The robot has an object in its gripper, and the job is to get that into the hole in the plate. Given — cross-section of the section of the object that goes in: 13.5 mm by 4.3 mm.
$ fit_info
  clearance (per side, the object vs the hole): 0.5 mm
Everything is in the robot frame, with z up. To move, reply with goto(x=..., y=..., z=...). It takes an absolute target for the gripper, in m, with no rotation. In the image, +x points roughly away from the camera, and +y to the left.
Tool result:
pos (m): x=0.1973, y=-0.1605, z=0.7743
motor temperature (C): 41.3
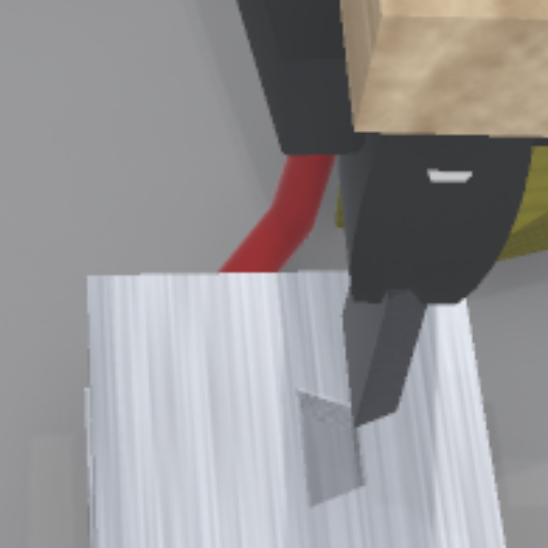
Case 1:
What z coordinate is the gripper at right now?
0.7743 m
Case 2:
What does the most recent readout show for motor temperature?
41.3 C
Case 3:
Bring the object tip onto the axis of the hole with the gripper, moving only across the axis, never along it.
goto(x=0.1965, y=-0.1576, z=0.7743)
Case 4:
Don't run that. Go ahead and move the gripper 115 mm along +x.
goto(x=0.3123, y=-0.1605, z=0.7743)
